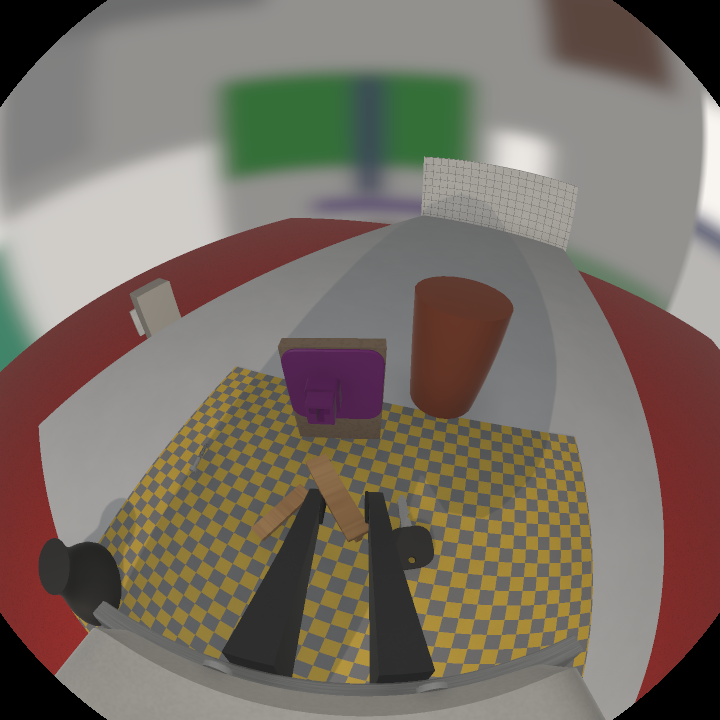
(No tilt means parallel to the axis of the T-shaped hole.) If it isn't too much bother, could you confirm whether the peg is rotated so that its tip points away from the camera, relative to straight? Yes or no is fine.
Yes
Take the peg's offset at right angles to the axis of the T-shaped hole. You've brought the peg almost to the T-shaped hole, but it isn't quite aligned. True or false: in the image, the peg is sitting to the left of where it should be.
False
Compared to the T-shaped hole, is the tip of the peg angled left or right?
Left.
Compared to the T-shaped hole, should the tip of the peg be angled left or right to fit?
Right.
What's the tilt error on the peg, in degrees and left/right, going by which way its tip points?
30.3° left
